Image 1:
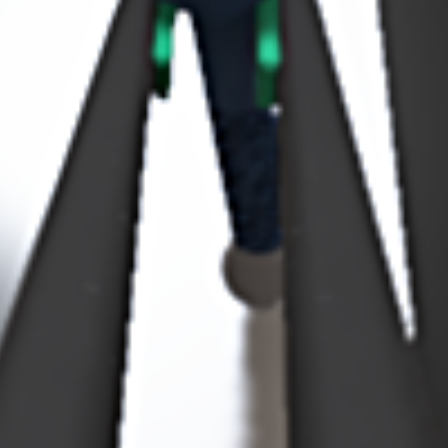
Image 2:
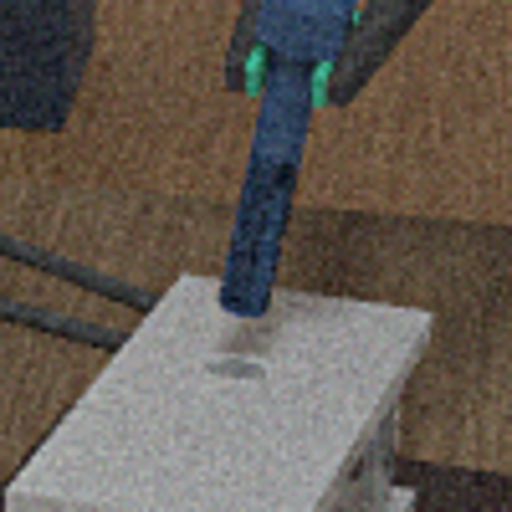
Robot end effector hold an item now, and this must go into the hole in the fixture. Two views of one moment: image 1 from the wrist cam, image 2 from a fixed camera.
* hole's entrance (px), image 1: [259, 267]
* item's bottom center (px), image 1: [261, 225]
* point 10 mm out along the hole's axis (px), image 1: [262, 223]
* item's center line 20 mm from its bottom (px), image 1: [241, 117]
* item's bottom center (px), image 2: [242, 307]
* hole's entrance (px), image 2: [237, 366]
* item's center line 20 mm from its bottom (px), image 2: [268, 187]
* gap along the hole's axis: 9.5 mm
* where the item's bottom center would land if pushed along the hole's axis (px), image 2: [237, 366]
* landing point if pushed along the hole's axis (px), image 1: [258, 268]
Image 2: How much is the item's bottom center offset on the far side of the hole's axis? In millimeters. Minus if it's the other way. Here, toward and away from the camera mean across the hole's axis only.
0.0
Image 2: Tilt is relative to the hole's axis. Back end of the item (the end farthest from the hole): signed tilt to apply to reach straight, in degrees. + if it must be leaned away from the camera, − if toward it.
5.6°
